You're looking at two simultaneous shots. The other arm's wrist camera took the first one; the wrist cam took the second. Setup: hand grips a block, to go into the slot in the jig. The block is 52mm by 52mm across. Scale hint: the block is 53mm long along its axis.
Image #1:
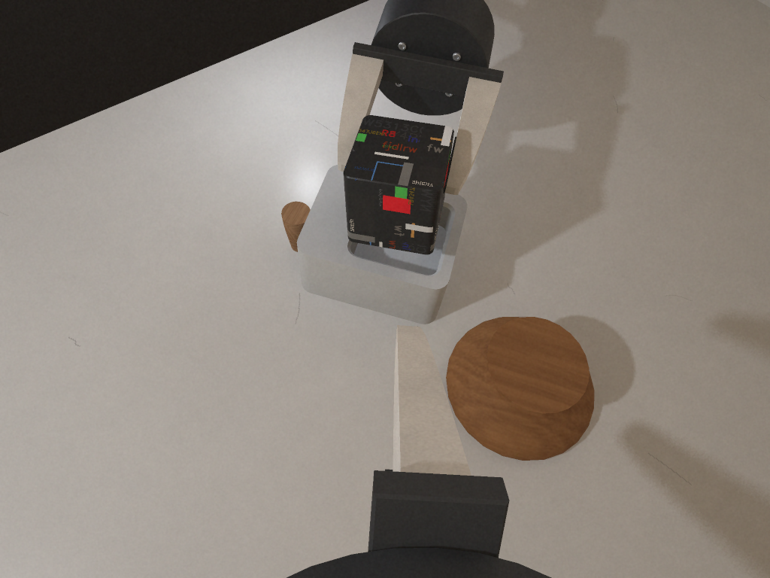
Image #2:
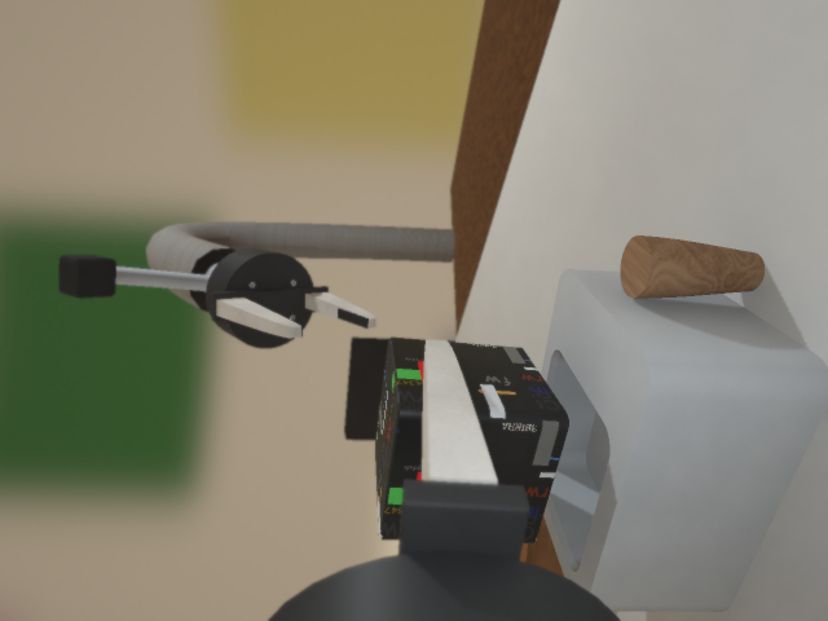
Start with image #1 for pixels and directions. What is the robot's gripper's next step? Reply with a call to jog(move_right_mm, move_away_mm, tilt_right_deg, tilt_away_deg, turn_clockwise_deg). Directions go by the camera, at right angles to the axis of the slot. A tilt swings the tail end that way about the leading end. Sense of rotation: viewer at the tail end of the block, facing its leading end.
jog(4.5, 1.8, 4, -4, 3)
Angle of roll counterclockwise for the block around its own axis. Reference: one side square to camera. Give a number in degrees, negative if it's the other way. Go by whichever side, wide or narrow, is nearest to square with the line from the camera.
-9
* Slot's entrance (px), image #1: (402, 228)
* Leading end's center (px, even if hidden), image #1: (397, 216)
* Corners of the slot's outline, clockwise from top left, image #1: (372, 185), (454, 207), (435, 275), (347, 252)
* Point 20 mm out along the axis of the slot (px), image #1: (406, 209)
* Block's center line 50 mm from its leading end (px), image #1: (400, 154)
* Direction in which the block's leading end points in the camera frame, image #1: [-0.01, 0.56, 0.83]
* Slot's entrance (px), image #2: (563, 452)
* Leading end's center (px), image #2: (527, 438)
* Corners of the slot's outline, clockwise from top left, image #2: (554, 348), (610, 441), (574, 574), (532, 460)
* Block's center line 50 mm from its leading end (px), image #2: (391, 430)
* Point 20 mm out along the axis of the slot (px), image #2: (509, 451)
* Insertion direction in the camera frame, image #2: [1.00, 0.04, 0.05]
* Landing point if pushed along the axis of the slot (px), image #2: (563, 439)
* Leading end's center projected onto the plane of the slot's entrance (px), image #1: (395, 229)
